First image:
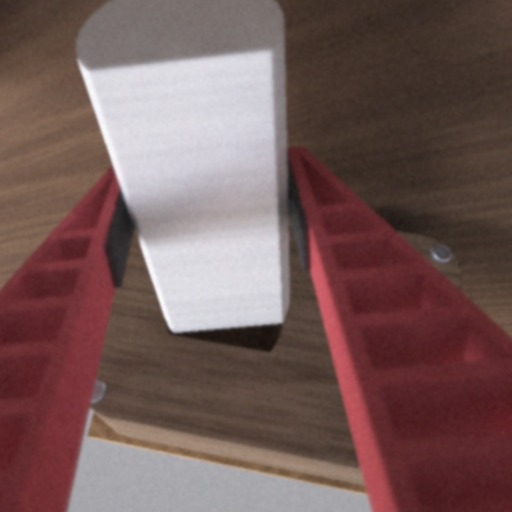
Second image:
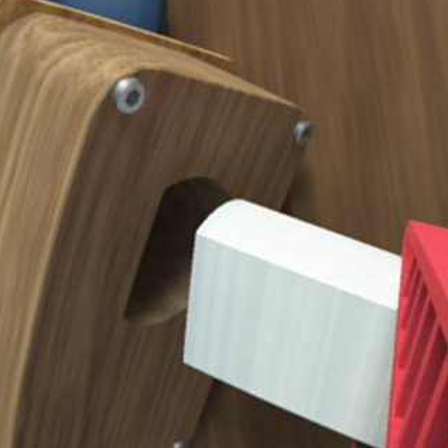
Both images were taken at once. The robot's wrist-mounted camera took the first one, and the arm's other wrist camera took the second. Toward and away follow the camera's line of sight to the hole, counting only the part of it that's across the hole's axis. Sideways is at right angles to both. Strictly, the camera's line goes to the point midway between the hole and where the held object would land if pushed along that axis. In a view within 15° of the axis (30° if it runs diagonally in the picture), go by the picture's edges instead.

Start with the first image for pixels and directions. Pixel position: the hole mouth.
[224, 307]

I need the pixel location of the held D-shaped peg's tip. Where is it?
[225, 292]

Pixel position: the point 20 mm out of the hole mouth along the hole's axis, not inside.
[225, 282]

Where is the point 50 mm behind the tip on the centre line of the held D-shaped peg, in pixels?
[202, 160]

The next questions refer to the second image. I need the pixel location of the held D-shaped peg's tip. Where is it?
[216, 282]

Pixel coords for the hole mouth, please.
[175, 253]

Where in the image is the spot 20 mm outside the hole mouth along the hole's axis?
[246, 303]

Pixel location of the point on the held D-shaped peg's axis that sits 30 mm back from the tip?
[358, 340]

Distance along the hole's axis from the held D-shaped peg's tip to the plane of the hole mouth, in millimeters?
11.9 mm

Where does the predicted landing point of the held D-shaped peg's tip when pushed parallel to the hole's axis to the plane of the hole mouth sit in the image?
[175, 253]

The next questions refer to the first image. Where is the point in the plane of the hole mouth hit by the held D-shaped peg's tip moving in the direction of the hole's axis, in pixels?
[224, 307]

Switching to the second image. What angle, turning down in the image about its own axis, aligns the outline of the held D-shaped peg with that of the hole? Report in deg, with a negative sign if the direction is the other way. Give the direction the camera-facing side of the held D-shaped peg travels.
-13

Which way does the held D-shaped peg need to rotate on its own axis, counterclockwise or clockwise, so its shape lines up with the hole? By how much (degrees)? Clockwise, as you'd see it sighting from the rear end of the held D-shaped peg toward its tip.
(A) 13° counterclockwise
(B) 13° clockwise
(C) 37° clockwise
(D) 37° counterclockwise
B

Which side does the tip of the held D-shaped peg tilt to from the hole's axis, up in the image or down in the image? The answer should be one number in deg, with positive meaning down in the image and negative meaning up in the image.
11

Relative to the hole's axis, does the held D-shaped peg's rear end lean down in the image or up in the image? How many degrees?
up, 11°

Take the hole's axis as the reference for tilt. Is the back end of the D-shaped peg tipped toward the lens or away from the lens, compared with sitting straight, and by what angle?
Away from the lens, 6°

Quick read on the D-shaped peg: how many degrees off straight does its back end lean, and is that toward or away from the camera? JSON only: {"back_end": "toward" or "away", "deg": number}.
{"back_end": "away", "deg": 6}
